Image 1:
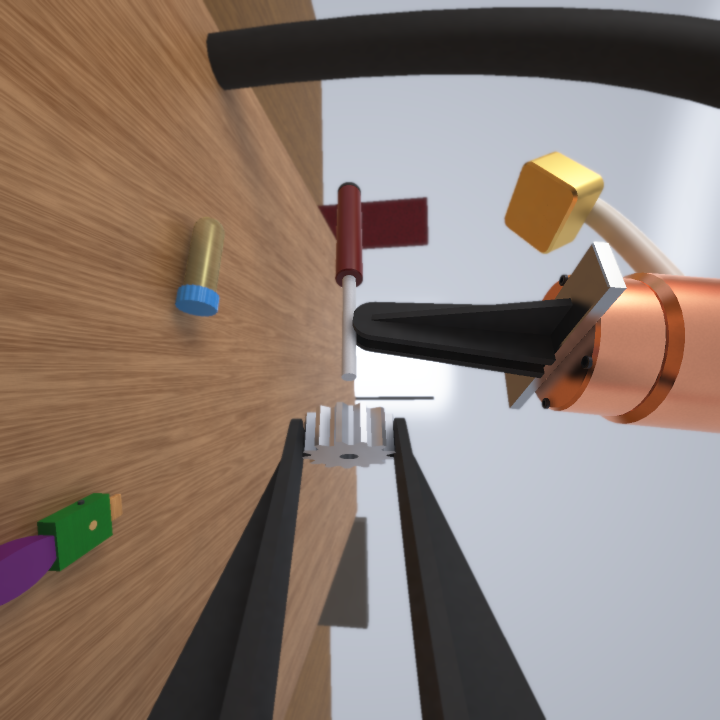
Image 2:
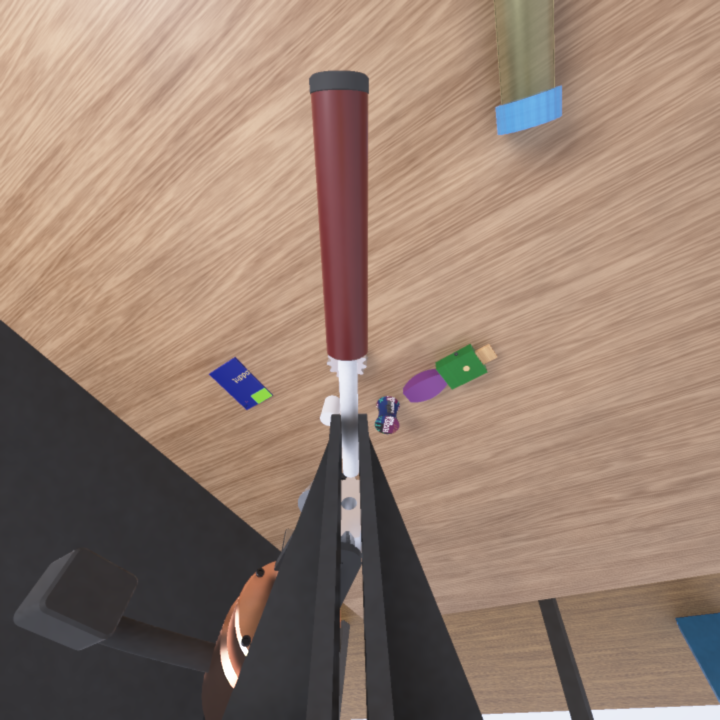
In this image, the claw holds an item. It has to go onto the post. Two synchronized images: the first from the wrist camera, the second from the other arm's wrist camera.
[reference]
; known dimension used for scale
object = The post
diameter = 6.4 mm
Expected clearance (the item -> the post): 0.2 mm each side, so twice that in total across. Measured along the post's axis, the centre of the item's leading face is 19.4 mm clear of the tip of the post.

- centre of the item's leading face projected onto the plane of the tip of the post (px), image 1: [349, 375]
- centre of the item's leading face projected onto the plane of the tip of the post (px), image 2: [348, 471]
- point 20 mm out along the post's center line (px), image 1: [349, 422]
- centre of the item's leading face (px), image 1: [349, 420]
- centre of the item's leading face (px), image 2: [349, 503]
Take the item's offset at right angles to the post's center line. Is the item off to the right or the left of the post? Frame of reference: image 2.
It's off to the left.
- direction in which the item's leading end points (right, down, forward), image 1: [-0.02, -0.86, 0.51]
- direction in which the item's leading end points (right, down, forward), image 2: [-0.05, -0.87, -0.49]
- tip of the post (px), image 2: [351, 471]
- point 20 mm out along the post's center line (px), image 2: [352, 504]
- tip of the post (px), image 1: [349, 377]
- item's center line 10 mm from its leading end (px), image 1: [349, 446]
